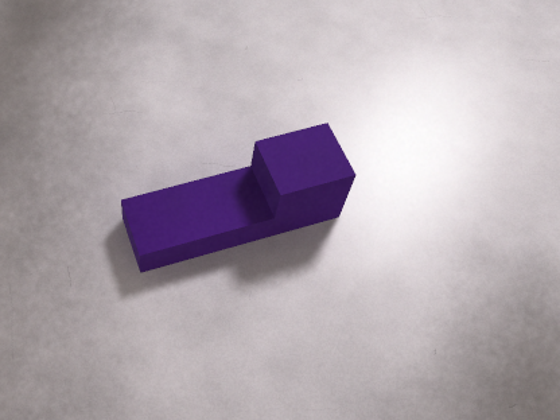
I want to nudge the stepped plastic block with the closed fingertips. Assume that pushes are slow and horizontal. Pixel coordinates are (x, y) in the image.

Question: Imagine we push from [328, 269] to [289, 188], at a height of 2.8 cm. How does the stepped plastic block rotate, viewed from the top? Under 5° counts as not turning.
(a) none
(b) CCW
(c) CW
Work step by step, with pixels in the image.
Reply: In the image, it goes mostly up.
The center of mass is at [252, 197]. Projected to the push's height, it's at [255, 180].
The push's line passes right of the center of mass.
Pushing up, right of the center of mass, turns it counterclockwise.
Answer: b
